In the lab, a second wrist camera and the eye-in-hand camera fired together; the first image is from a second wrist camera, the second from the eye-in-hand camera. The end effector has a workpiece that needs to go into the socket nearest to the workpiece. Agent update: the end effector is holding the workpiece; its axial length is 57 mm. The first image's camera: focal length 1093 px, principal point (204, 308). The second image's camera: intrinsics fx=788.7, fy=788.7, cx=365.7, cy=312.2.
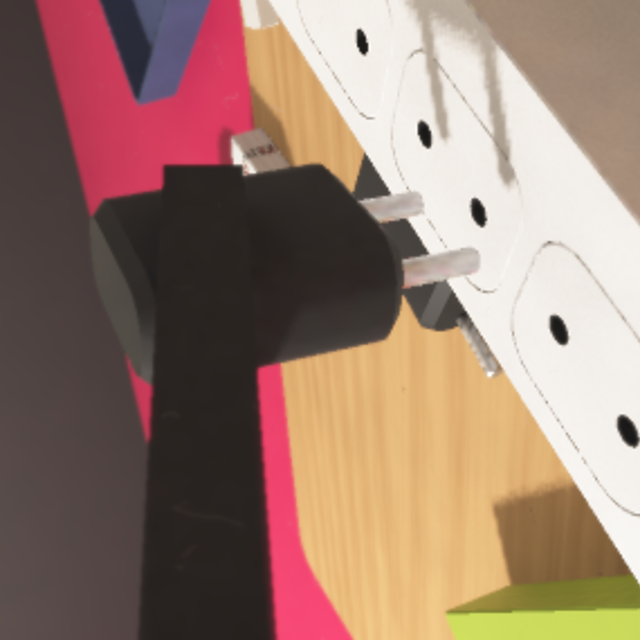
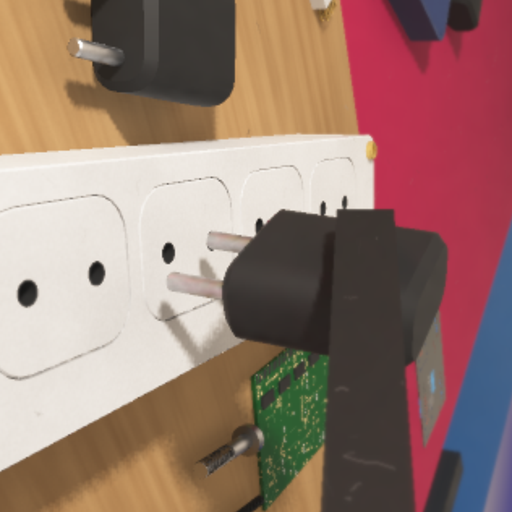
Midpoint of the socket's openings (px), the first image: (450, 172)
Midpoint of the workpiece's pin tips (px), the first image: (446, 229)
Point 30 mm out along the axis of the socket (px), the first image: (292, 222)
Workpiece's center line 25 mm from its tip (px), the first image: (306, 256)
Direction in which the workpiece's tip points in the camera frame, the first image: [0.95, -0.19, 0.25]
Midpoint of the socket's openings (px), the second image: (191, 246)
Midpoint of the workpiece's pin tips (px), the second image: (190, 259)
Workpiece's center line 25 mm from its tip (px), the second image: (291, 276)
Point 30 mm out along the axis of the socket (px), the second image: (301, 255)
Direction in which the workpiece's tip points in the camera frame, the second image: [-0.95, -0.17, 0.26]
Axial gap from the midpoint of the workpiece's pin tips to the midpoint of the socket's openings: 7 mm
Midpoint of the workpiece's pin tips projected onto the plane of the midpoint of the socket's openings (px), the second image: (164, 257)
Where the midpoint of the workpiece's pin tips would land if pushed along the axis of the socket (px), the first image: (484, 217)

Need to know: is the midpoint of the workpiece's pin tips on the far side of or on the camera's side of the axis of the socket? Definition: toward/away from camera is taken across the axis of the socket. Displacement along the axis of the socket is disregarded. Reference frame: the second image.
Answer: Camera's side

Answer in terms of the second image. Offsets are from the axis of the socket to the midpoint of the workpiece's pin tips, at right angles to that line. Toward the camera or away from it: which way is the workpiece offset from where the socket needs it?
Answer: Toward

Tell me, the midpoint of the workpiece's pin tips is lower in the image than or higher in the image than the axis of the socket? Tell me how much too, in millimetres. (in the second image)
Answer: 3 mm lower

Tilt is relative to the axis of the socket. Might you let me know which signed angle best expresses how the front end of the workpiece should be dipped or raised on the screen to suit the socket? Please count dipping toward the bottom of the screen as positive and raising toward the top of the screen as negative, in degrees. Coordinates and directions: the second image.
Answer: +5°

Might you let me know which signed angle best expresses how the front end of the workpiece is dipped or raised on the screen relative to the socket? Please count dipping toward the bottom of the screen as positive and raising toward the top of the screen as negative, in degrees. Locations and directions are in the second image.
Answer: -5°

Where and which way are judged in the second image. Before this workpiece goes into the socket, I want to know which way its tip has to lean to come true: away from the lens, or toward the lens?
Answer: Away from the lens

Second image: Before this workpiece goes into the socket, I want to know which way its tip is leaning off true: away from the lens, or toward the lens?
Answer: Toward the lens

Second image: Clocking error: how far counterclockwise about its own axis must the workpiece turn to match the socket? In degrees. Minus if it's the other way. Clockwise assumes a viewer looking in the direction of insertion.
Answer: -20

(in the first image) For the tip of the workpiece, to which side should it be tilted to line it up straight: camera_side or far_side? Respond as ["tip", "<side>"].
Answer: ["tip", "camera_side"]

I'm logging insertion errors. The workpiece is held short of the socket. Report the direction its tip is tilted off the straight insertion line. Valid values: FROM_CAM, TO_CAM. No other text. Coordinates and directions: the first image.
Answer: FROM_CAM

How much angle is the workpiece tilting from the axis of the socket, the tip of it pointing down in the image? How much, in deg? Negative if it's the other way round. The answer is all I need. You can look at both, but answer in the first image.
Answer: +7

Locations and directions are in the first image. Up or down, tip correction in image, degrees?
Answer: Up 7°
